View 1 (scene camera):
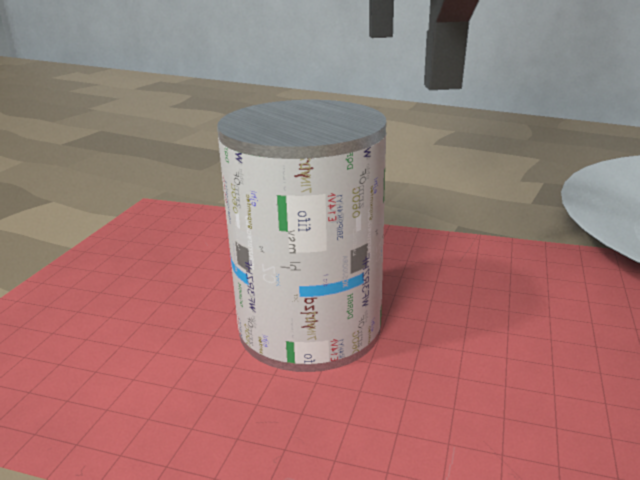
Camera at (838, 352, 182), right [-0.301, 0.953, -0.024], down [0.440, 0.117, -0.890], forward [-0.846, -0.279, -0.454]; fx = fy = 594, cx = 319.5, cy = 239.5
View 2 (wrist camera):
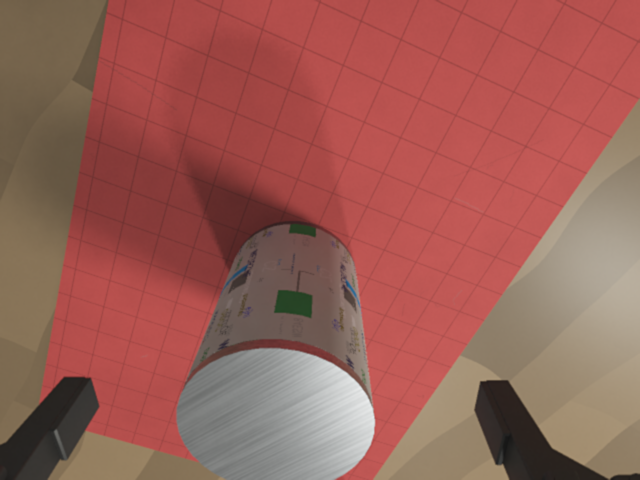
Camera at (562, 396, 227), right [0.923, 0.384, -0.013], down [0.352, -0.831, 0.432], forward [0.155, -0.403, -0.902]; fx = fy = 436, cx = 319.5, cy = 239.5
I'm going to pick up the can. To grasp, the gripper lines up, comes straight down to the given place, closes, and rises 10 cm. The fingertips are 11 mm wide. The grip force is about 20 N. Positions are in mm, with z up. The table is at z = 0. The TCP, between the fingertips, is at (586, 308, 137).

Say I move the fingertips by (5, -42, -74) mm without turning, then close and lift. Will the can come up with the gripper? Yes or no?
Yes

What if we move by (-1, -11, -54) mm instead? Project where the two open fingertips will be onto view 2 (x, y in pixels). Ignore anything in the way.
(152, 308) and (416, 310)
